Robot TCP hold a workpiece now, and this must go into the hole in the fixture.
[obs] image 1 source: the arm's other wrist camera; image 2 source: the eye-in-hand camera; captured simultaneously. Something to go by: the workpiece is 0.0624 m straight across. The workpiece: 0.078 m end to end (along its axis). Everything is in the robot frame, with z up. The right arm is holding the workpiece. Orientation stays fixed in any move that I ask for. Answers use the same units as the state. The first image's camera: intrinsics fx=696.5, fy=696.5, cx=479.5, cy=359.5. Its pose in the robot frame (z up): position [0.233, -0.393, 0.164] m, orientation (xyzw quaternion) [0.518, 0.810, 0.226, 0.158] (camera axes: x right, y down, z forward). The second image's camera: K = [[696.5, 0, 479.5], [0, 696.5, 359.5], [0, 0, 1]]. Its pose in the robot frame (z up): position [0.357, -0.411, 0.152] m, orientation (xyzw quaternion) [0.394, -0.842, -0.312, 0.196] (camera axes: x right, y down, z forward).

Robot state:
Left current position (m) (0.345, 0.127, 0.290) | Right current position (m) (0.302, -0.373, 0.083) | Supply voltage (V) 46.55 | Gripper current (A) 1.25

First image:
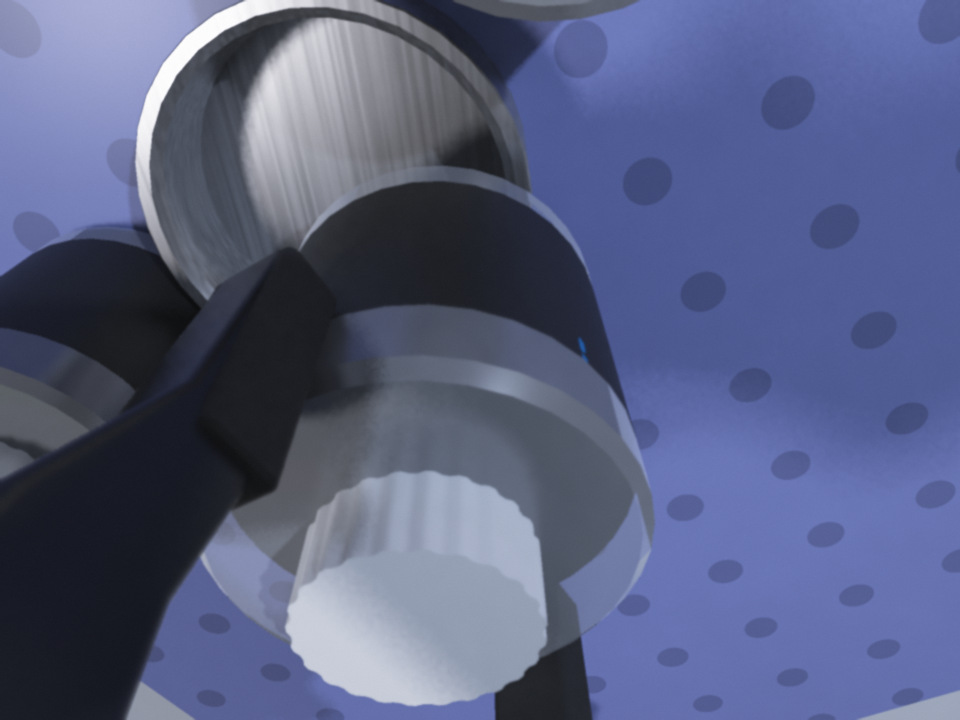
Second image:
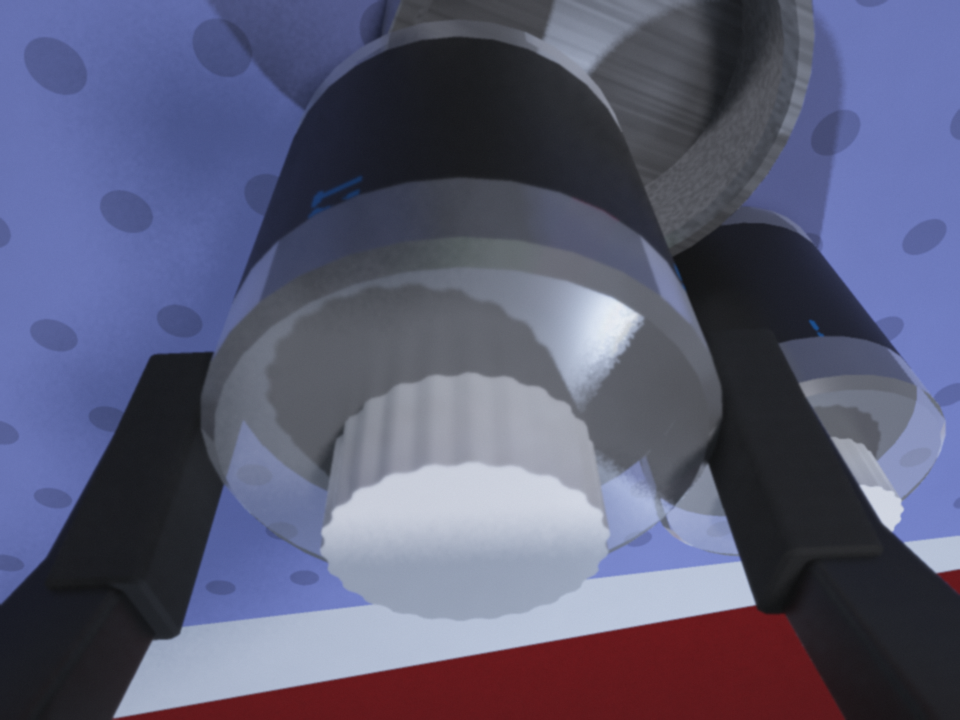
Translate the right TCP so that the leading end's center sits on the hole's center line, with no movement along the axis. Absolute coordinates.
(0.294, -0.401, 0.083)

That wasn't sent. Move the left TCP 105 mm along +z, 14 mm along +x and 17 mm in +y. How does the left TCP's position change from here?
(0.014, 0.017, 0.105)
